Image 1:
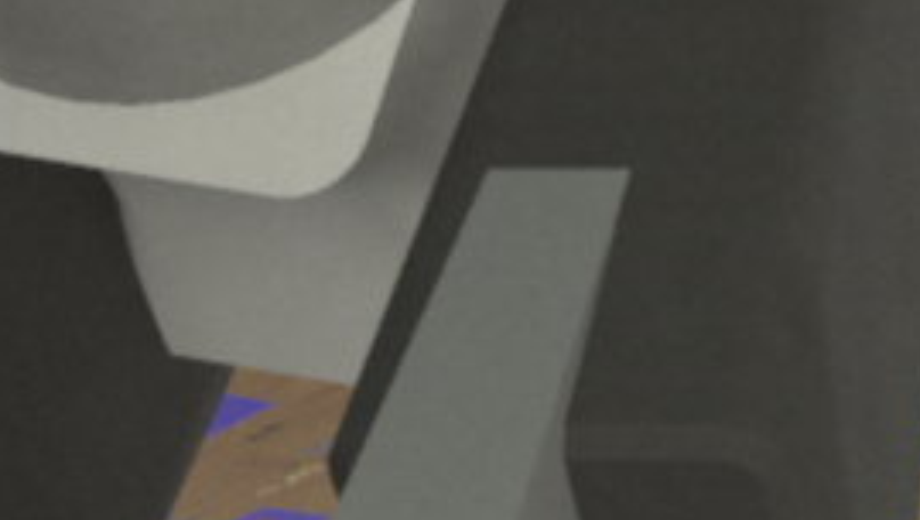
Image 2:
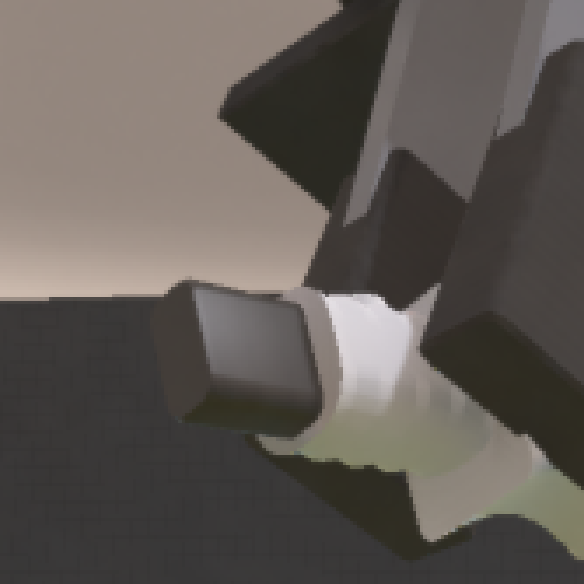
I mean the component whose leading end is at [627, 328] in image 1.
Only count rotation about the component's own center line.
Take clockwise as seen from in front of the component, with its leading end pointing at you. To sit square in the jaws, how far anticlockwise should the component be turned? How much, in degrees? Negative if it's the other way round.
-10

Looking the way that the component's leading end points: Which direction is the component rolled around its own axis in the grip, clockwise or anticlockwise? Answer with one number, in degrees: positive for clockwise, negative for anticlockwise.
10

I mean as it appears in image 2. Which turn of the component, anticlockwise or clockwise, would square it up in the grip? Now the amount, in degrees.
clockwise, 10 degrees
